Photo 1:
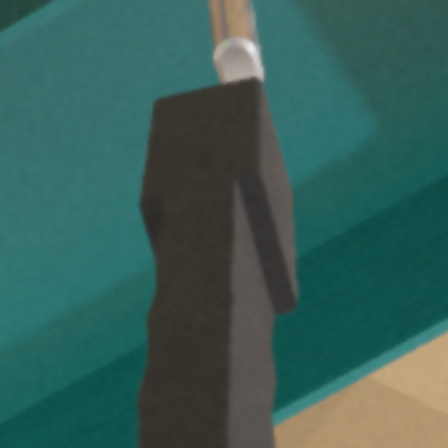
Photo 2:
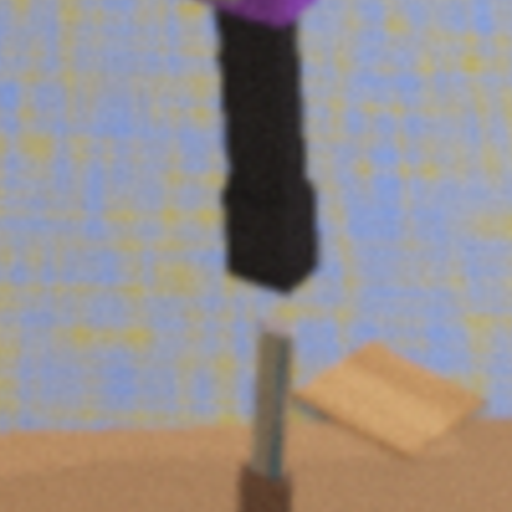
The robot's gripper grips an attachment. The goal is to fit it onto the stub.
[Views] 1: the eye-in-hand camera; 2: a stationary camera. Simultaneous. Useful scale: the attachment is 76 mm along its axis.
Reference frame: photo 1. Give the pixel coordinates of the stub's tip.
[239, 69]
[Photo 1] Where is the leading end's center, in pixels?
[222, 146]
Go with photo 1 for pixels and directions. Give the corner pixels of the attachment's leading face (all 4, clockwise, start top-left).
[151, 97], [260, 73], [293, 195], [186, 219]
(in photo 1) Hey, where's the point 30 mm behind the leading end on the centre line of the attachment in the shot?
[211, 399]
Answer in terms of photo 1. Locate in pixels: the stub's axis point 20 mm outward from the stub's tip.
[257, 211]
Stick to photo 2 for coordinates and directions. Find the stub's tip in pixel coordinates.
[277, 323]
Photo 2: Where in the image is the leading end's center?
[273, 272]
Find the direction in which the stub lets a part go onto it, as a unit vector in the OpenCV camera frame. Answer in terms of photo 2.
[-0.10, 0.76, 0.64]
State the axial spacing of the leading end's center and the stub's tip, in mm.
10.5 mm
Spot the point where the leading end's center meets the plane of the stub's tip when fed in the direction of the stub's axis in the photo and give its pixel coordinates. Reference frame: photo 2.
[269, 330]
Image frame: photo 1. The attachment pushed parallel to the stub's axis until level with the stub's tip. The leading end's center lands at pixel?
[215, 77]
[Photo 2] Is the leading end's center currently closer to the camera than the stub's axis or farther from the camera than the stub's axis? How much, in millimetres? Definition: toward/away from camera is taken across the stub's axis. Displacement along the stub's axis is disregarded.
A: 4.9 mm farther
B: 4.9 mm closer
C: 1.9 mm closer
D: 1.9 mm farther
C
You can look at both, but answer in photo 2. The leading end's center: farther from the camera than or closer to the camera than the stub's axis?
closer
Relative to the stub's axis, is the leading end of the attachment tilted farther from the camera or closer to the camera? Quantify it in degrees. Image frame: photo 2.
0°
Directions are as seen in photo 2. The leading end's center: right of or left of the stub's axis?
left
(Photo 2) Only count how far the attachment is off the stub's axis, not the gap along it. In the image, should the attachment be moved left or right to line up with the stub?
Right
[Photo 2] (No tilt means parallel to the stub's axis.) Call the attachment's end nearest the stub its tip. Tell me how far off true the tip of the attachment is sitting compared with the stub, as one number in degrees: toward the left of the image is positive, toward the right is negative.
-7°
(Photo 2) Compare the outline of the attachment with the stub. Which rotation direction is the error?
Clockwise
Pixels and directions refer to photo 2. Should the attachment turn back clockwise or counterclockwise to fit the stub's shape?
counterclockwise
